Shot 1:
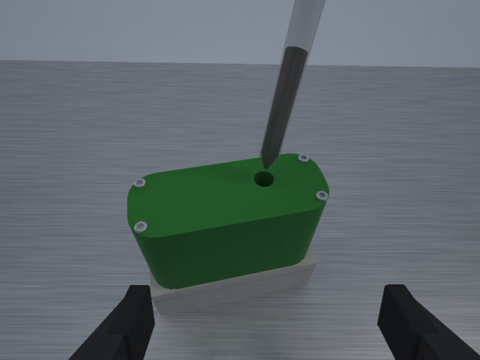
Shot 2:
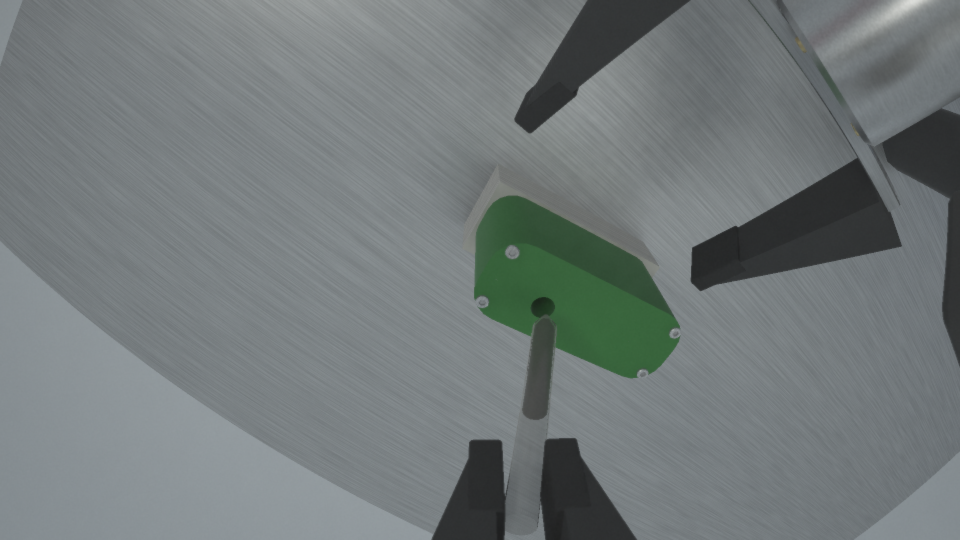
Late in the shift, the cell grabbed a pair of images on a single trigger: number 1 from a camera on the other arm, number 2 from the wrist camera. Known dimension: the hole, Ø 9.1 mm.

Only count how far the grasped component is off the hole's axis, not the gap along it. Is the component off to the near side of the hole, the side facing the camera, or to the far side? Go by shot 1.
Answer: near
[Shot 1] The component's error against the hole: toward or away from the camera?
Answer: Toward
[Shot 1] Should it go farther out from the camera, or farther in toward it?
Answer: Farther out from the camera, 0.7 mm.
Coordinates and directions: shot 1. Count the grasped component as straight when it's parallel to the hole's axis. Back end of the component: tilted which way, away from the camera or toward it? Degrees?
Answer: Away from the camera, 7°
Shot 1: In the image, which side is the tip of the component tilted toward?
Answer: Left
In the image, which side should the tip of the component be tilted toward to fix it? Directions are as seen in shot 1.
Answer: Right
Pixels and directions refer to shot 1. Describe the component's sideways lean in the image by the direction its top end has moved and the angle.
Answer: Right, 6°
